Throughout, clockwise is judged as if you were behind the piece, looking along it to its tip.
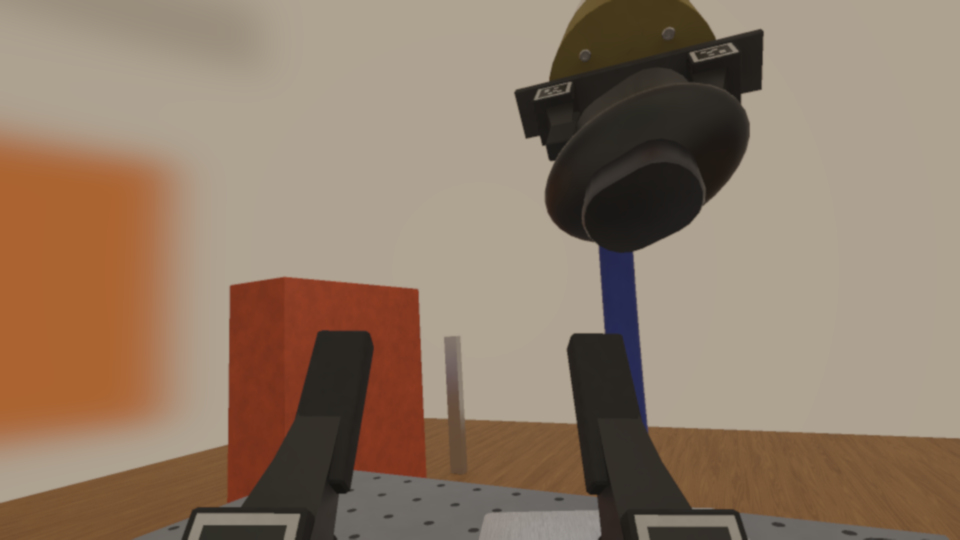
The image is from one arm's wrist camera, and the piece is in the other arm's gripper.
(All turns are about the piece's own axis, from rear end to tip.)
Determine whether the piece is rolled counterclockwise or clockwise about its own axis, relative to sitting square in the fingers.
Clockwise
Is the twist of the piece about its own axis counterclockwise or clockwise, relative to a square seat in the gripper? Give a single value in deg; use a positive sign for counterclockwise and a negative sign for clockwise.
-23
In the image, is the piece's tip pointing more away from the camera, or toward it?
Toward
